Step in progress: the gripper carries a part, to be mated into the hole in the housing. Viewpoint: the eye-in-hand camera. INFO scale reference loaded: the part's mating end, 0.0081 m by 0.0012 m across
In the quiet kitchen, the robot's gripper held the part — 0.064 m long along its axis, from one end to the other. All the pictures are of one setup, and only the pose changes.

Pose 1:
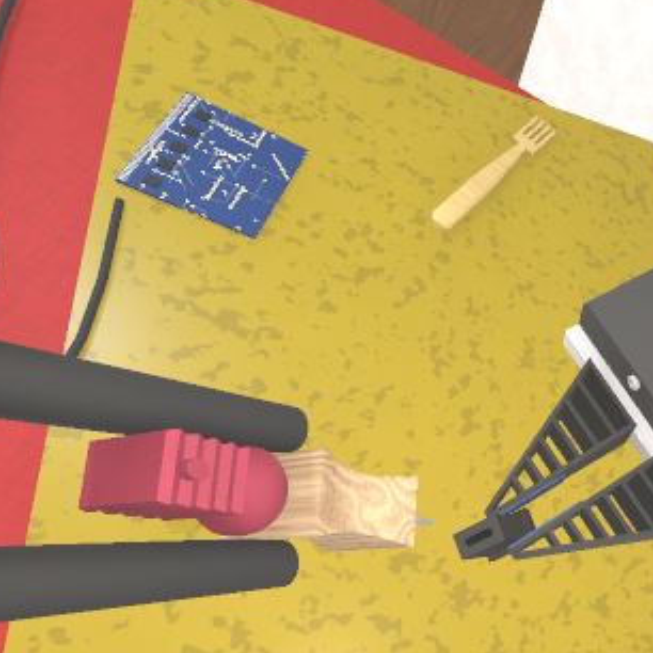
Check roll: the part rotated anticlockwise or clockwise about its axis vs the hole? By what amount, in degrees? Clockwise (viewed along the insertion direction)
21 deg clockwise
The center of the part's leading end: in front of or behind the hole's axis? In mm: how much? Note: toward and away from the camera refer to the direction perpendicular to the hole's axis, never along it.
1.6 mm behind

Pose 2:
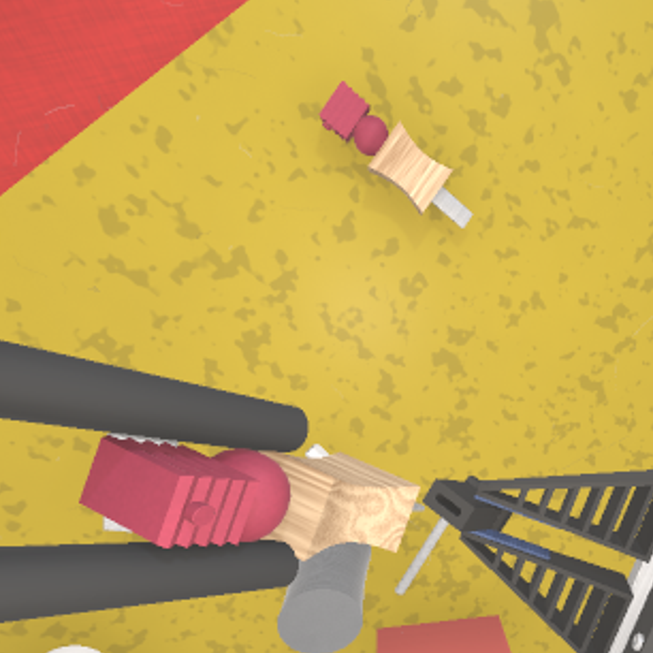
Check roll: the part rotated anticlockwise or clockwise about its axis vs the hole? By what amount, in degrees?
13 deg anticlockwise
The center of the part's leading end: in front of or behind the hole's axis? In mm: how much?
1.4 mm in front

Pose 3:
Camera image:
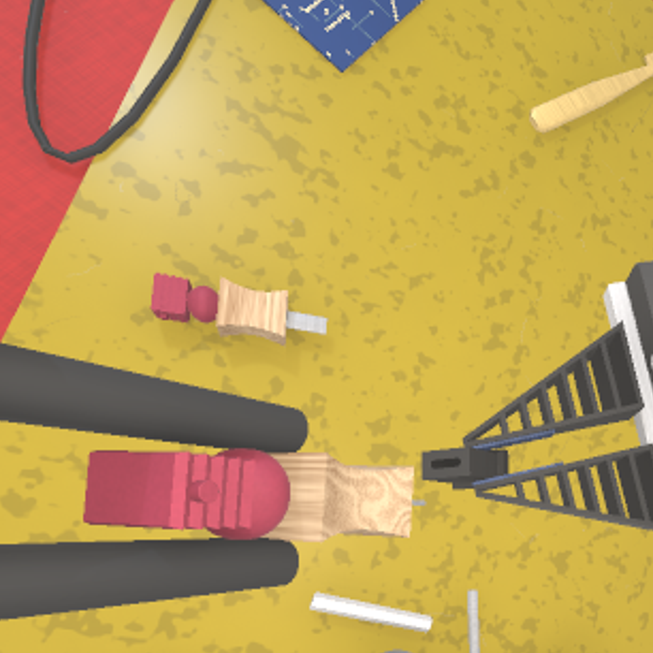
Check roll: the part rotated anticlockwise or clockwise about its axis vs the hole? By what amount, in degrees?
6 deg clockwise
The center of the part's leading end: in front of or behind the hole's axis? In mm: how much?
2.4 mm in front

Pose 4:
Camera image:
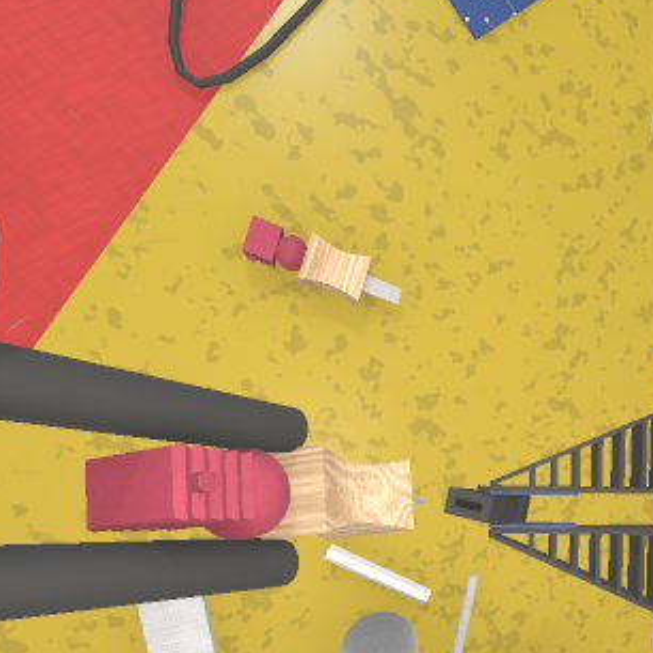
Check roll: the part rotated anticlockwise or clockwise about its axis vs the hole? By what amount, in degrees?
18 deg anticlockwise
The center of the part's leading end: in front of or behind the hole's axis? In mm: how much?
0.2 mm in front

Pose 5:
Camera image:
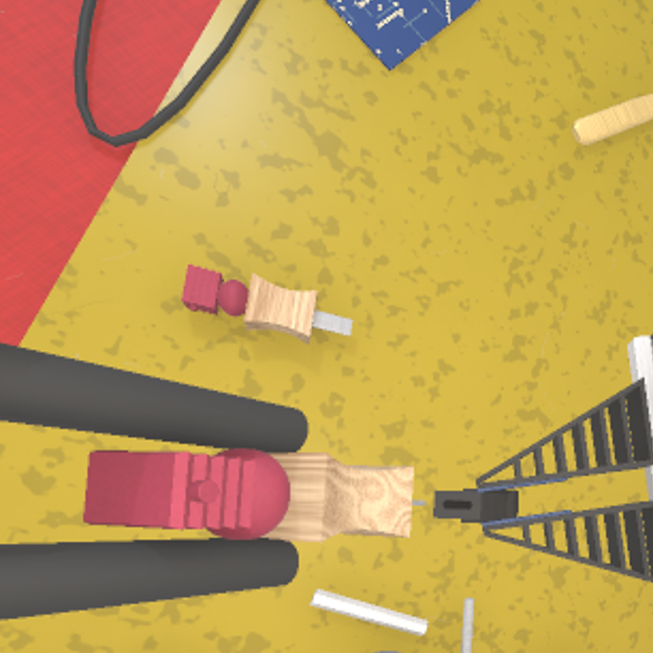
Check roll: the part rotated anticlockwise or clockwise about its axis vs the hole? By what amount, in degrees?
0 deg
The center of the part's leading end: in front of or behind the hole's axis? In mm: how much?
0.0 mm

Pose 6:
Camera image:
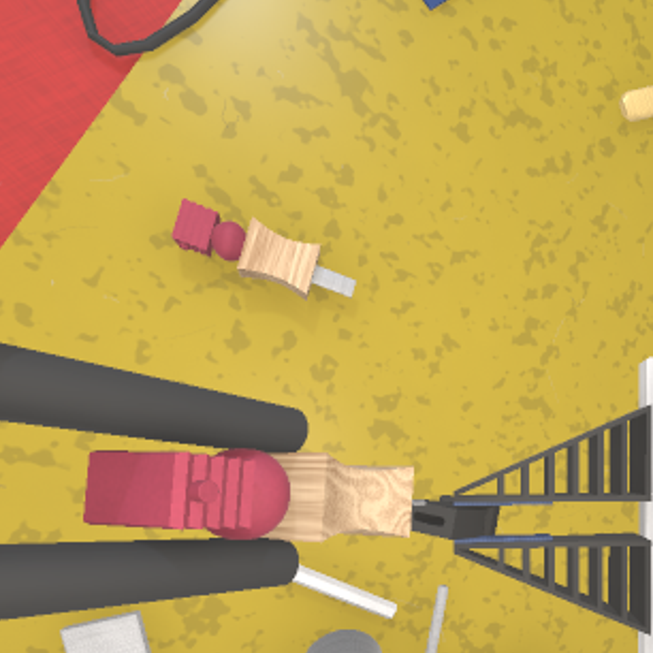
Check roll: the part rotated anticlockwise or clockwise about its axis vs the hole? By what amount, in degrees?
9 deg anticlockwise
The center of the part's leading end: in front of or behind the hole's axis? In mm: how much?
0.6 mm in front

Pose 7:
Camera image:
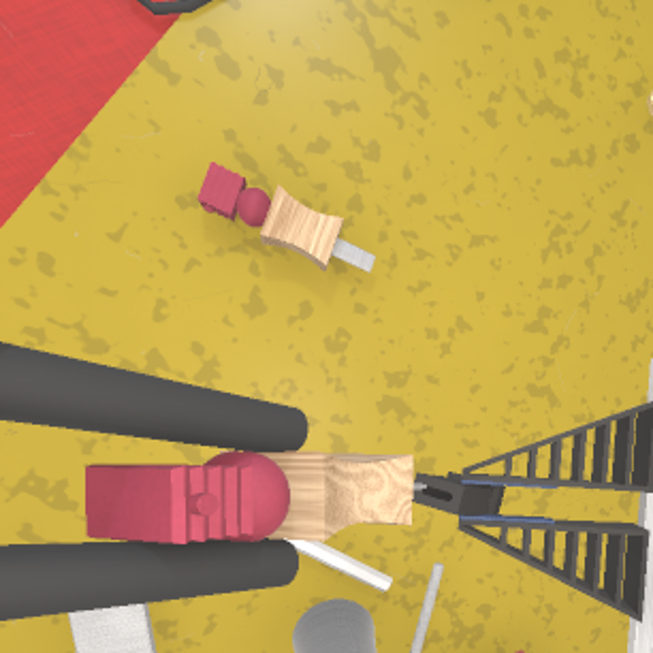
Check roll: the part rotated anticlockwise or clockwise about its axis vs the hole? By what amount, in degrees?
13 deg anticlockwise
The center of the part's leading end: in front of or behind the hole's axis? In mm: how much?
0.7 mm in front

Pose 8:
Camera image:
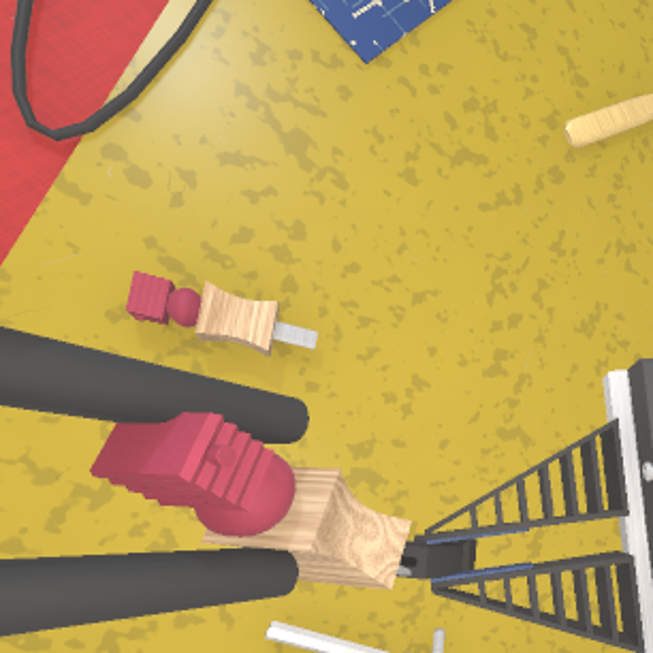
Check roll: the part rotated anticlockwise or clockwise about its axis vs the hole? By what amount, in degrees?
1 deg anticlockwise
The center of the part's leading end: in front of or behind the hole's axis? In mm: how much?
2.7 mm in front
